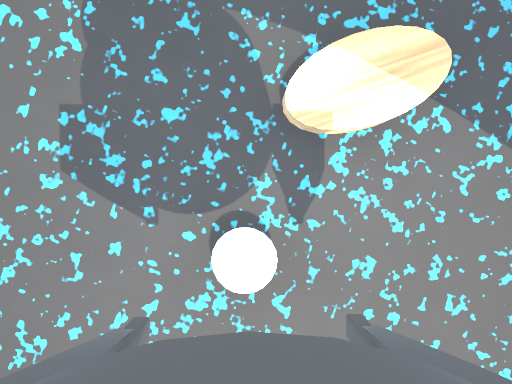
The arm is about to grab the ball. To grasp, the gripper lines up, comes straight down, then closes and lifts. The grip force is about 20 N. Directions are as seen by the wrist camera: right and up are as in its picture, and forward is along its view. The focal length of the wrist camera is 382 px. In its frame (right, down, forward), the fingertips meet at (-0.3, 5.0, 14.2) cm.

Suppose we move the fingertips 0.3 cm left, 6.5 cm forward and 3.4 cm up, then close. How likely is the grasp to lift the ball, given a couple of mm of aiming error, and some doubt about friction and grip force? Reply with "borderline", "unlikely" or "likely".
unlikely
